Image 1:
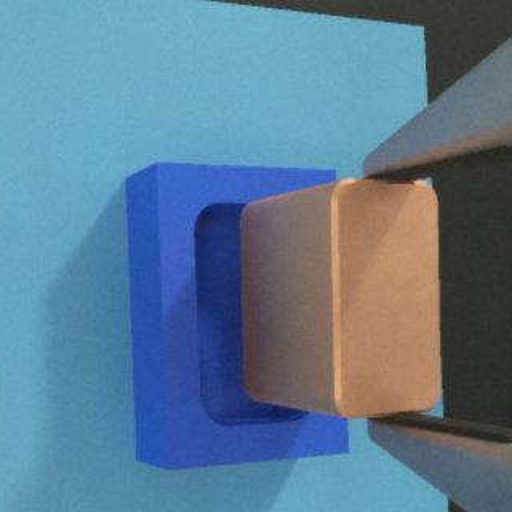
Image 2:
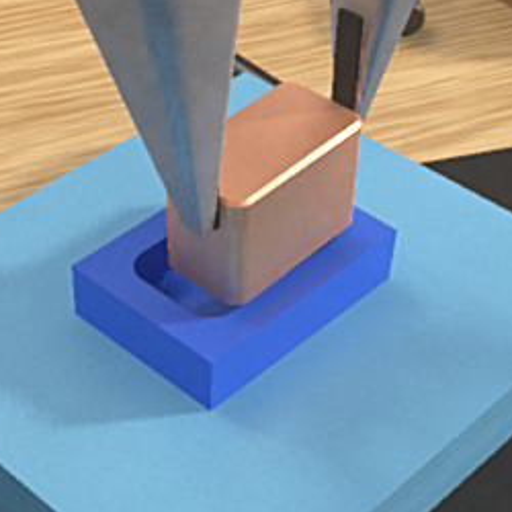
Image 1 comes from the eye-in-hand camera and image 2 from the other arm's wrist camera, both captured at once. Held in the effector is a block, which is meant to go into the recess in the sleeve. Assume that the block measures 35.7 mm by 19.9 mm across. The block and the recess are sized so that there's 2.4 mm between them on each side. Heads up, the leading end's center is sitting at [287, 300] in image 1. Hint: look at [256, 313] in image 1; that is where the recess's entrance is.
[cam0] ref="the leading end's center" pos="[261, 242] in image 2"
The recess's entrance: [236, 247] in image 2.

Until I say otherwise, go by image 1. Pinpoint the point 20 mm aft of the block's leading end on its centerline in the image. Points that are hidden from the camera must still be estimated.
[367, 298]

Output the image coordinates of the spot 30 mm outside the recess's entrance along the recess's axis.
[377, 303]

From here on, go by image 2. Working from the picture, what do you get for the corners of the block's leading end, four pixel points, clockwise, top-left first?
[166, 264], [284, 181], [353, 221], [236, 309]

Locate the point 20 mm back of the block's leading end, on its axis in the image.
[263, 160]

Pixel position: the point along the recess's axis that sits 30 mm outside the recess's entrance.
[243, 120]

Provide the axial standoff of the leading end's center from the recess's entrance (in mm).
2.9 mm

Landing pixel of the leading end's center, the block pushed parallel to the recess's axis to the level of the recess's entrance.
[260, 253]

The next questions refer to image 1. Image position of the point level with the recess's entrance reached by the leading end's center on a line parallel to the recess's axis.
[277, 301]

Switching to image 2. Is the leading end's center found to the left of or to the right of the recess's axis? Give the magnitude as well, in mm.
Right, 4.8 mm

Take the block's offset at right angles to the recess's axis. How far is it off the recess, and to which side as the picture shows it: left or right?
4.8 mm to the right

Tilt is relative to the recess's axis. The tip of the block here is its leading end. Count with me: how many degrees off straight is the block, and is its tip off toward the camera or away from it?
2 degrees, away from the camera.

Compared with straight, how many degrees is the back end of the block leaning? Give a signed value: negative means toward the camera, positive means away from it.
-2°

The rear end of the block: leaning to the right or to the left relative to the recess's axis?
Left

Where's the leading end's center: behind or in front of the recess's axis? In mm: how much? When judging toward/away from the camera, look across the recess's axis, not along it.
In front, 1.5 mm
